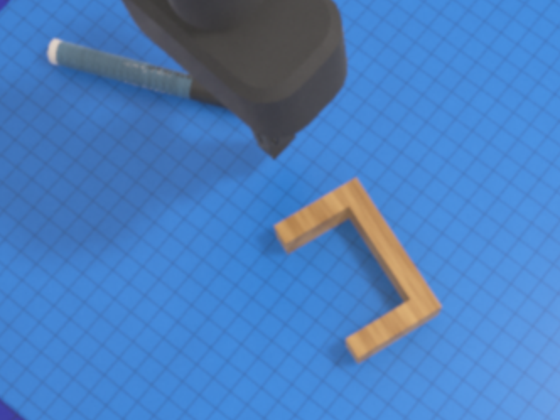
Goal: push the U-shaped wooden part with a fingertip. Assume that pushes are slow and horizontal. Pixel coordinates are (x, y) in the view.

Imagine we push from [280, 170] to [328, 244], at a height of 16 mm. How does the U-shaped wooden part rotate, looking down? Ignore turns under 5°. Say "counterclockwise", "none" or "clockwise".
counterclockwise
